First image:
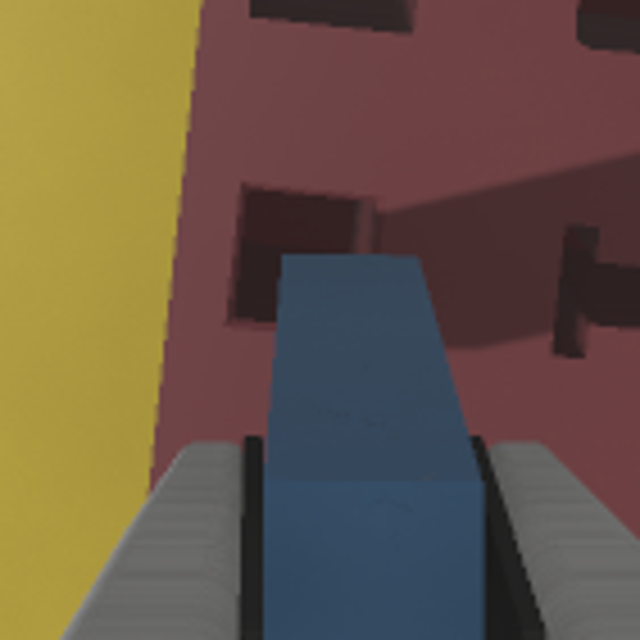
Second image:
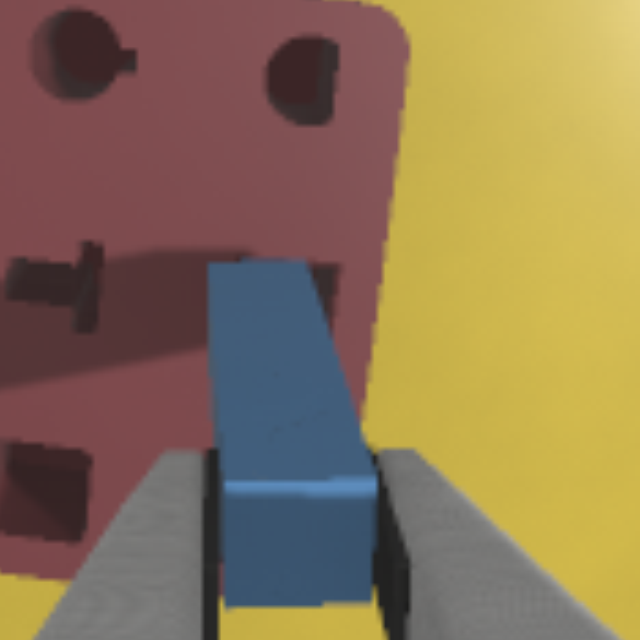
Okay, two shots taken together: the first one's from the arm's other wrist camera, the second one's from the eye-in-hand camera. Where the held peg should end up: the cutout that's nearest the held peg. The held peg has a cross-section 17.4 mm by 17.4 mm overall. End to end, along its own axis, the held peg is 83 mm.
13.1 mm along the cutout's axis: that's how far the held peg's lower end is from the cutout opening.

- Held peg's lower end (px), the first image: [350, 324]
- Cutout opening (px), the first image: [305, 262]
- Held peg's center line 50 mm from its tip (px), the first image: [361, 453]
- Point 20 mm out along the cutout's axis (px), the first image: [309, 310]
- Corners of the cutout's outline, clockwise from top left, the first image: [246, 189], [378, 203], [364, 335], [232, 320]
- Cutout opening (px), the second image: [283, 309]
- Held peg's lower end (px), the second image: [256, 307]
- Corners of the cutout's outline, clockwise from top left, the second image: [241, 258], [336, 267], [324, 358], [230, 349]
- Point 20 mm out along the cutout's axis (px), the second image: [289, 339]
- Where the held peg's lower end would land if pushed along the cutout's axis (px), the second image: [254, 288]
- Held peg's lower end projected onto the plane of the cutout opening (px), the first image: [345, 292]
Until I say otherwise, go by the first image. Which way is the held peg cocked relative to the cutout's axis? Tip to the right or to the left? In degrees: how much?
Right, 1.2°
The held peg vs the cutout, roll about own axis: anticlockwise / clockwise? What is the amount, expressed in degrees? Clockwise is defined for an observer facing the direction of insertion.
Anticlockwise, 6.2°
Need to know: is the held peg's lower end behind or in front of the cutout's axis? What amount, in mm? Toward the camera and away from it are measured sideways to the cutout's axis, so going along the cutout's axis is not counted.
Behind, 5 mm
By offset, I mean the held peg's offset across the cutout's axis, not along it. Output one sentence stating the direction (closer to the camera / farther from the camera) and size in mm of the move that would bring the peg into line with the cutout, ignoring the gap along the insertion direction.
Move it 5 mm closer to the camera.
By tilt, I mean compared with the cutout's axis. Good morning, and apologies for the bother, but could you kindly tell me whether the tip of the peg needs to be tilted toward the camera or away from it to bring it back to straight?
Toward
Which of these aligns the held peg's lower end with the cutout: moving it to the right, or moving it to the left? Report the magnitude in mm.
Left, 5 mm
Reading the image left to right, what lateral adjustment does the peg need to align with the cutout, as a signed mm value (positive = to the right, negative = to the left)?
-5 mm
